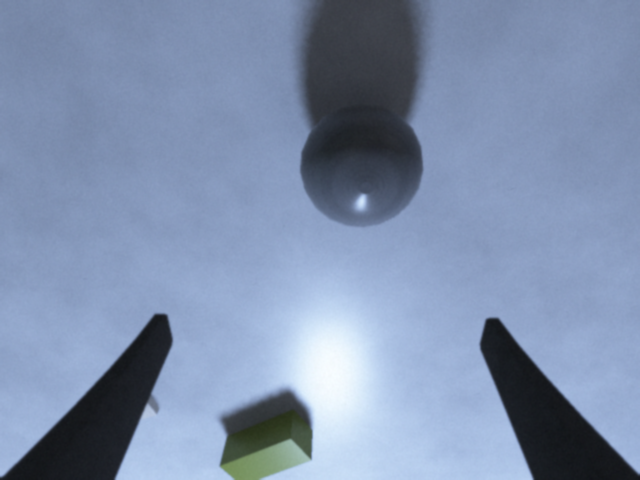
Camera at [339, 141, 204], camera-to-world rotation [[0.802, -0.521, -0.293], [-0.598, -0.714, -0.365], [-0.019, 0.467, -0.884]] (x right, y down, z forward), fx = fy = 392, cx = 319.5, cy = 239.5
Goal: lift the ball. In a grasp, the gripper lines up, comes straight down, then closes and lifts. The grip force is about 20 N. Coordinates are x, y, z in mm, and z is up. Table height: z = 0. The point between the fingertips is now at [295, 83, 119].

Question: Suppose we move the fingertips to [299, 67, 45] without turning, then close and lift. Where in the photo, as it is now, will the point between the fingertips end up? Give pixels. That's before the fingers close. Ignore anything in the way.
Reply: [354, 237]

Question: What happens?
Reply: The fingers miss it, and close on air.

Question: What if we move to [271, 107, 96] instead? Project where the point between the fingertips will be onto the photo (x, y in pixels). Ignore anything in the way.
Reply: [223, 269]

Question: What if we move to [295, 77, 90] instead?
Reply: [336, 283]

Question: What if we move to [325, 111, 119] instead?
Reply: [358, 194]

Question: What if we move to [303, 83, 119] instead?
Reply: [350, 315]

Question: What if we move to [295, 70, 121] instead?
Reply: [352, 362]

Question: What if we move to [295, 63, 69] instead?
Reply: [355, 279]

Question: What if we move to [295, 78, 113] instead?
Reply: [334, 326]

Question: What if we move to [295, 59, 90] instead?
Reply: [363, 317]
